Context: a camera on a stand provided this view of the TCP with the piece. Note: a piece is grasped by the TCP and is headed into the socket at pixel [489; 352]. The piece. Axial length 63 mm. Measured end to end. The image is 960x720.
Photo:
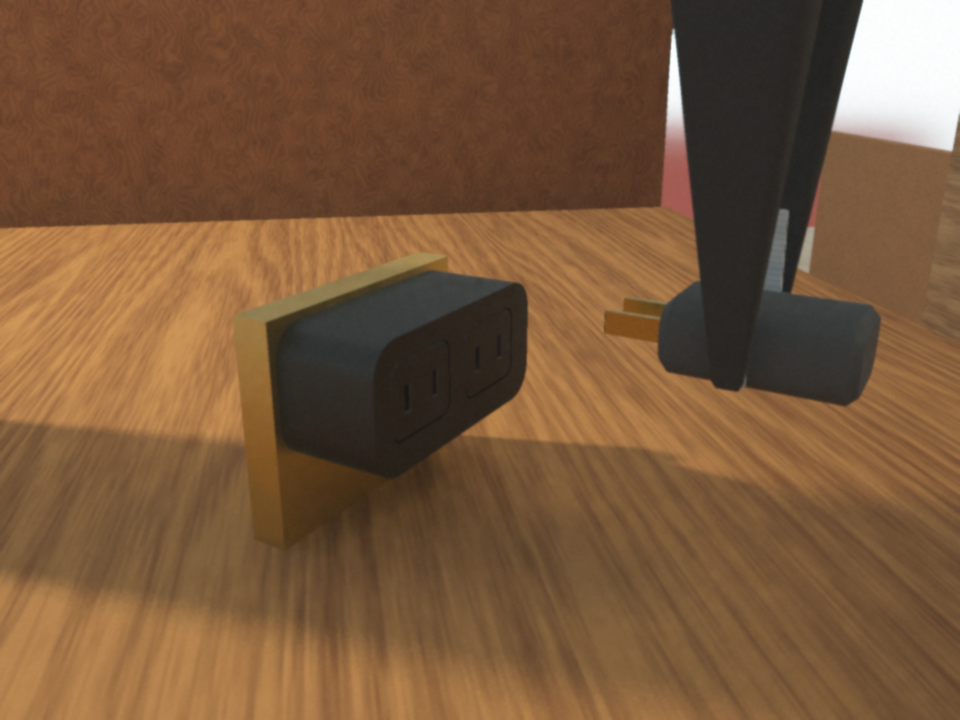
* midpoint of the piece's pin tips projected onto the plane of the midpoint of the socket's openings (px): (489, 294)
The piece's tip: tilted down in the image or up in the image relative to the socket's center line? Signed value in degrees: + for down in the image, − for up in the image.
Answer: -0.4
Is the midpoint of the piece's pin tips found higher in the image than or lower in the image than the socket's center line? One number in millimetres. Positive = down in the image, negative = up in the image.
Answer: -16
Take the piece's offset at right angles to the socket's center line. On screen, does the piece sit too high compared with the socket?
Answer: Yes
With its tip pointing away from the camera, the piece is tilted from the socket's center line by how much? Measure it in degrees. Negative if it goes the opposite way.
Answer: 0.3
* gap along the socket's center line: 38 mm
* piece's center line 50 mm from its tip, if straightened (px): (810, 345)
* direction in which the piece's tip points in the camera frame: [-0.86, -0.18, 0.48]
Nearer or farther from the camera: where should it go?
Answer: farther
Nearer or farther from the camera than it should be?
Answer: nearer
